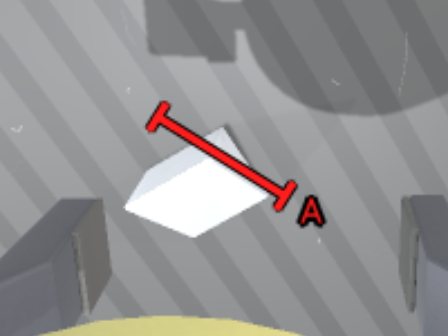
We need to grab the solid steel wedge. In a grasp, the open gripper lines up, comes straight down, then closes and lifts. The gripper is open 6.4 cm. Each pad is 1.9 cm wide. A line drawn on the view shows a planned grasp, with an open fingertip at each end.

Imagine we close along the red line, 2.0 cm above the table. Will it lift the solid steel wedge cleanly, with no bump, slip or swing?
No.
